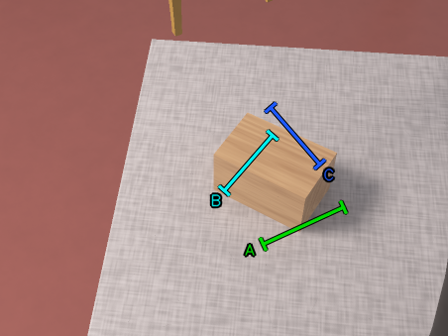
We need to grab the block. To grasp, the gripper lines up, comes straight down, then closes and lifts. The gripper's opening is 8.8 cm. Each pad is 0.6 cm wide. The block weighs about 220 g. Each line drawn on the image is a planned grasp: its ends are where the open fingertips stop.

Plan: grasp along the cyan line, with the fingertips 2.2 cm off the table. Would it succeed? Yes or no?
Yes
